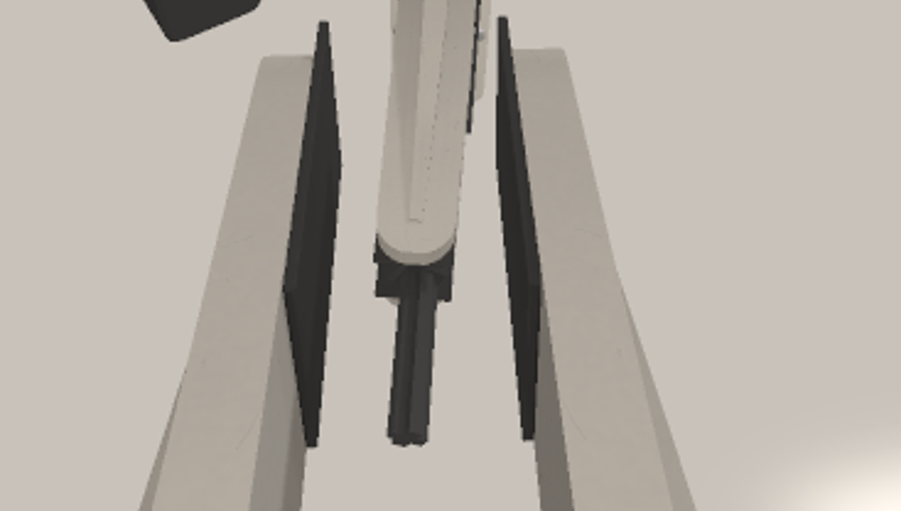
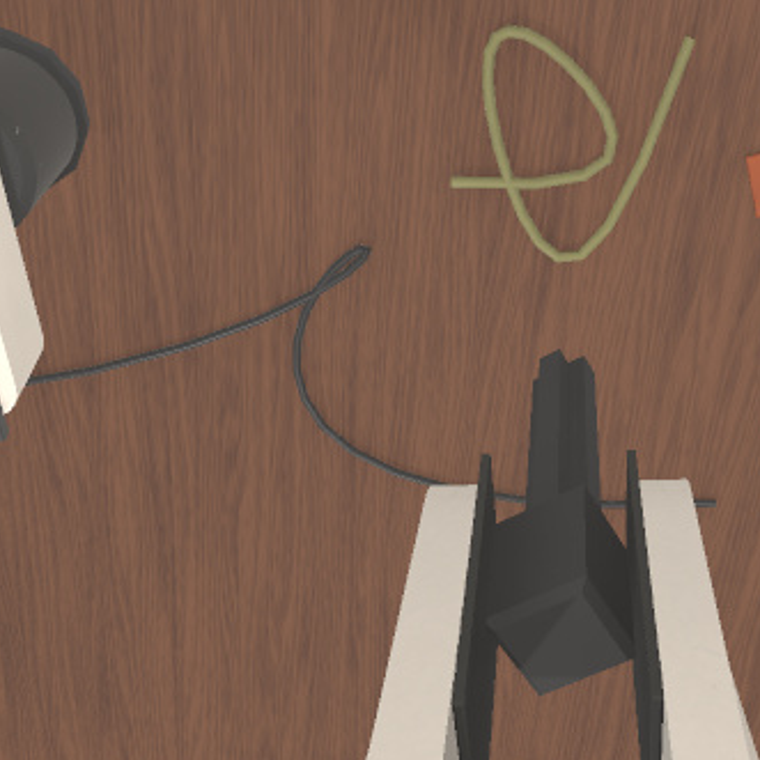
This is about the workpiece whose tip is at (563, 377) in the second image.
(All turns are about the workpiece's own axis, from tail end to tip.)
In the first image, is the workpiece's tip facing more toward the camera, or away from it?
Toward
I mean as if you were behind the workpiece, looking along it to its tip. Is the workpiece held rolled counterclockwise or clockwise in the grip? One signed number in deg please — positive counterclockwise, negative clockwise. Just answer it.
27
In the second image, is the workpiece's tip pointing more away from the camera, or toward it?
Away
